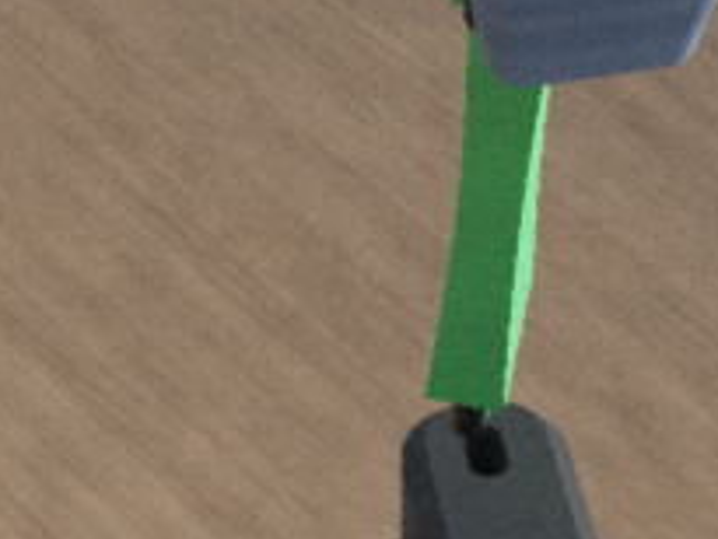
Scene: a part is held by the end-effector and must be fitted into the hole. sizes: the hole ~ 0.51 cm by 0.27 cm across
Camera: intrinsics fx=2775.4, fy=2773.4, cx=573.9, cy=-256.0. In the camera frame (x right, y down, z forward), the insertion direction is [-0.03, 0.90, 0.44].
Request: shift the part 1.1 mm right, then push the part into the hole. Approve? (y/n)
No. Swing the part's rear end 4° left and 9° farther from the camera, pivoting on its tip. Turn it 19° counterclockwise, as seen from its rear end. Then make that move, and slide it straight in.
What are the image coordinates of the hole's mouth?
(485, 450)
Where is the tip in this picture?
(469, 409)
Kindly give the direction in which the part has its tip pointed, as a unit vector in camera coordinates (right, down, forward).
[-0.11, 0.81, 0.57]
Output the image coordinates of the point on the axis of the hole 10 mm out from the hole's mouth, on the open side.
(488, 327)
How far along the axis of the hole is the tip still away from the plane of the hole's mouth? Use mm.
3.6 mm
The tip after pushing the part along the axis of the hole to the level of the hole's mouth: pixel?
(468, 453)
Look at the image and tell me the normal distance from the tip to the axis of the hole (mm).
1.1 mm
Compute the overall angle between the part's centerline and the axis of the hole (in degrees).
10°
